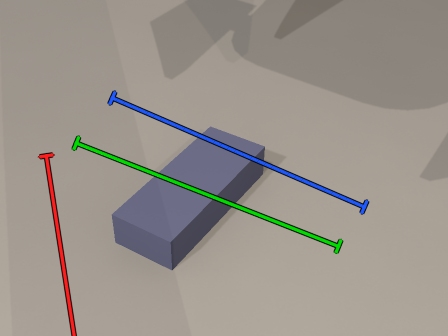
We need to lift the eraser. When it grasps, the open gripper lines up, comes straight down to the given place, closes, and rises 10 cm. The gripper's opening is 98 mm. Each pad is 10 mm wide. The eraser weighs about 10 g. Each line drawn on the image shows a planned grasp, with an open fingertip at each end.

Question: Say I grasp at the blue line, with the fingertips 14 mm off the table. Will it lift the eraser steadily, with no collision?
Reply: No.
